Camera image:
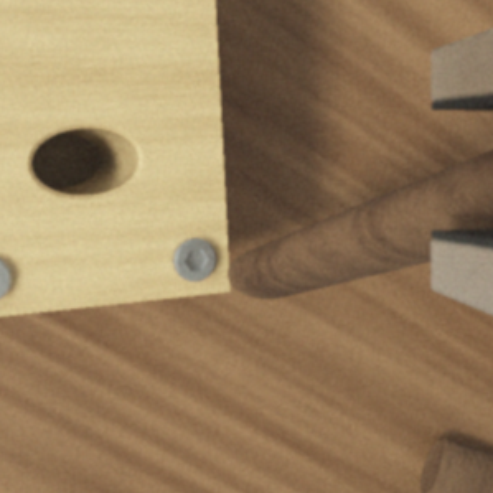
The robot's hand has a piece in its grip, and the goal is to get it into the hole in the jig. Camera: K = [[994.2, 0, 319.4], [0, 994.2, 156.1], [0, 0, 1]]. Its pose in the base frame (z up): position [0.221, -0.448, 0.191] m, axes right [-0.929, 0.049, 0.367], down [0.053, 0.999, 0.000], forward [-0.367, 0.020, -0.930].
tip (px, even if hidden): (268, 273)
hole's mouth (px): (86, 161)
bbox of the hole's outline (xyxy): [32, 127, 139, 195]
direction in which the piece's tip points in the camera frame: [-0.36, 0.21, 0.91]
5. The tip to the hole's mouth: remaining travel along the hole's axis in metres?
Can't tell exactly from nearly end-on: roughly 0.0000 to 0.0090 m. A side view would settle it.
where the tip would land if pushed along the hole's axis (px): (266, 272)
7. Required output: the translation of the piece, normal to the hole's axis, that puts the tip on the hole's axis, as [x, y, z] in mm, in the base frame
[26.5, -18.8, 0.0]
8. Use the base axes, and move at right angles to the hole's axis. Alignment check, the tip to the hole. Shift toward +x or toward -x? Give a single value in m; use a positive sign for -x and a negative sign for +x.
-0.0265
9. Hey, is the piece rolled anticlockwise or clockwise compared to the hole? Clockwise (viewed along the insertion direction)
clockwise
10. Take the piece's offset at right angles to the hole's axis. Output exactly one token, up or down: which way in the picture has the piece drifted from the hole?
down
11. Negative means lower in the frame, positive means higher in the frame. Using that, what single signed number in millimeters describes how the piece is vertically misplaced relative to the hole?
-17.3 mm
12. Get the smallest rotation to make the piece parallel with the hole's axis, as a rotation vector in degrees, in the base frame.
[-12, 0, 0]
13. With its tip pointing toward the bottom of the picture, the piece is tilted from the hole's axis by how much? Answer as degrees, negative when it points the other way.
12
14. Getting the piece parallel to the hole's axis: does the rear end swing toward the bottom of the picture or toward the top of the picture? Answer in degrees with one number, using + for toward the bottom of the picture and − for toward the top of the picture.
12
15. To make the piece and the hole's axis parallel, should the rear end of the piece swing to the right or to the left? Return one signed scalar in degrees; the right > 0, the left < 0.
0
